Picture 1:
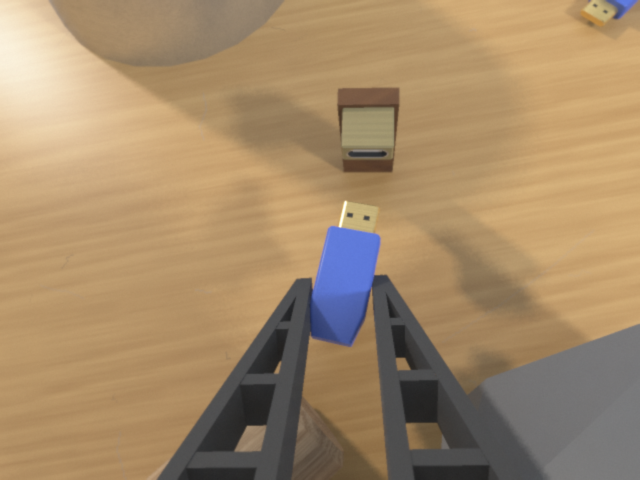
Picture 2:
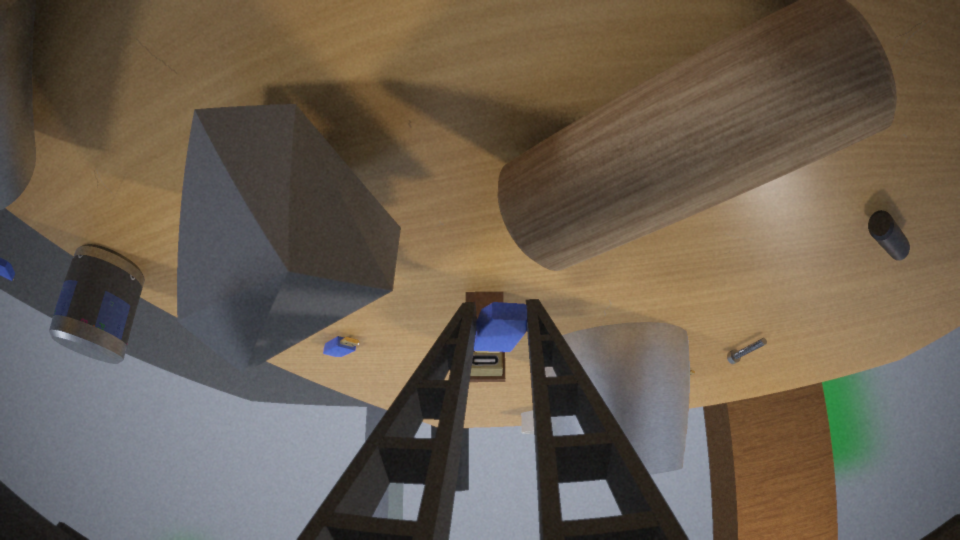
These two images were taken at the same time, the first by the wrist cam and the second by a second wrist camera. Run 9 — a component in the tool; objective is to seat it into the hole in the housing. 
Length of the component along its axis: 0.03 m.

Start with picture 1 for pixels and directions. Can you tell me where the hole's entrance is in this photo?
(367, 153)

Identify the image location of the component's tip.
(361, 205)

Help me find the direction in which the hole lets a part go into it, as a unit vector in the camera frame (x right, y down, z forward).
[0.05, -0.94, 0.33]

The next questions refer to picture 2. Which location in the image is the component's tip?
(487, 348)

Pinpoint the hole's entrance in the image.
(484, 360)

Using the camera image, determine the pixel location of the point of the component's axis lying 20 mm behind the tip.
(500, 326)

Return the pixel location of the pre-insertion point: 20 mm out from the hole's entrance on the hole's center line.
(483, 341)

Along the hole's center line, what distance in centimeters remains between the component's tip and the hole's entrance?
1.3 cm

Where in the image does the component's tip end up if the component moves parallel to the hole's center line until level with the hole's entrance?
(487, 360)

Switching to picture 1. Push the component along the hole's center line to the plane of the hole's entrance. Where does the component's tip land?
(362, 153)

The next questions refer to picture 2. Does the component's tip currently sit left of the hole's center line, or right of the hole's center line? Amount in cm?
0.1 cm right

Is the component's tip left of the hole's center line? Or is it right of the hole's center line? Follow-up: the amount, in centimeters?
0.1 cm right

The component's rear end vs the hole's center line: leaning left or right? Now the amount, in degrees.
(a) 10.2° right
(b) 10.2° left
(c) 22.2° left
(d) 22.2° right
a

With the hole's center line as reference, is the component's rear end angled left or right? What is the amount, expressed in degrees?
10.2° right

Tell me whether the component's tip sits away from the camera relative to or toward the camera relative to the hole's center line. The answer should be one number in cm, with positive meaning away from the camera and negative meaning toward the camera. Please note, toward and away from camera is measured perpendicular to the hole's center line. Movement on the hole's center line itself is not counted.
0.0
